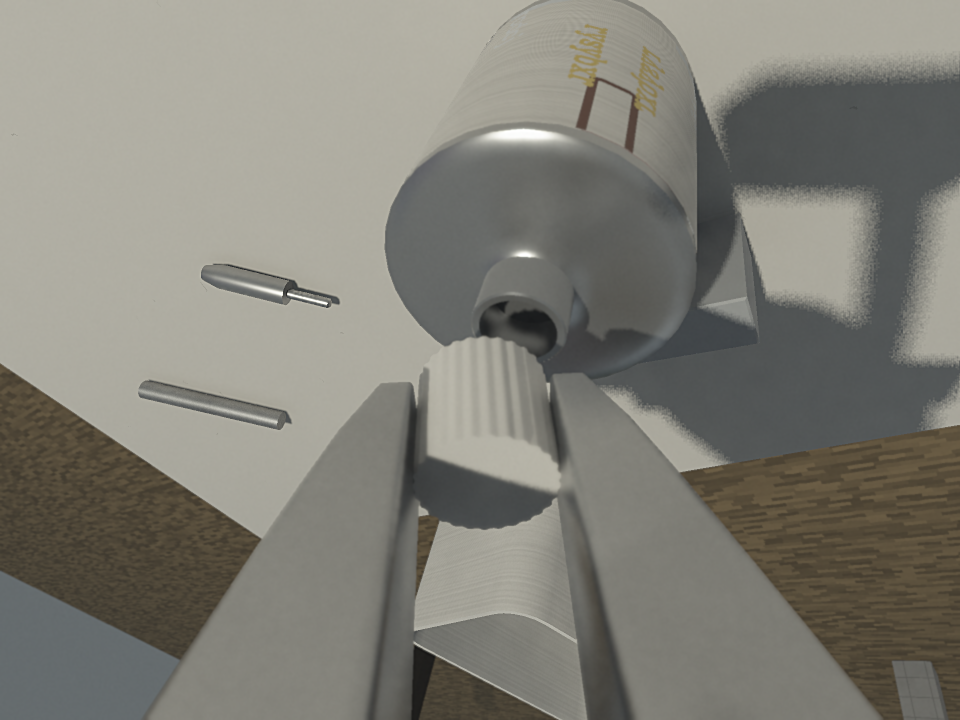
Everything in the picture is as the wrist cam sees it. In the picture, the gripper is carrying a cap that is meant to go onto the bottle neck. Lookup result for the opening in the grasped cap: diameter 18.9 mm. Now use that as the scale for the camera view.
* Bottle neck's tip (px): [517, 331]
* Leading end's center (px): [482, 386]
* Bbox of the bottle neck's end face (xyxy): [470, 293, 566, 365]
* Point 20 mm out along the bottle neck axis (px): [494, 414]
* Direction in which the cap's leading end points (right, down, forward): [-0.03, -0.65, 0.76]
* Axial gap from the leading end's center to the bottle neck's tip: 11 mm
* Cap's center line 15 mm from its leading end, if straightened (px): [461, 454]
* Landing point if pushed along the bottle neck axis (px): [495, 342]
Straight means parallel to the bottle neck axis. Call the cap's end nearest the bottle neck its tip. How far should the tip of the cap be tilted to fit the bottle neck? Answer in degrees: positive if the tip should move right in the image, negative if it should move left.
+14°
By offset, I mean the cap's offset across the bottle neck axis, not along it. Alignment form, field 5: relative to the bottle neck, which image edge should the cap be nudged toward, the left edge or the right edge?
Right edge
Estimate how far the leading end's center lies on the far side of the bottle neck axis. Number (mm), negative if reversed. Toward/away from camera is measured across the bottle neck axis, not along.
5
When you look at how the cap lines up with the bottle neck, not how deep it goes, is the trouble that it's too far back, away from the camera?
Yes
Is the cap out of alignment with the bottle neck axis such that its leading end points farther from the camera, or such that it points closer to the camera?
Farther
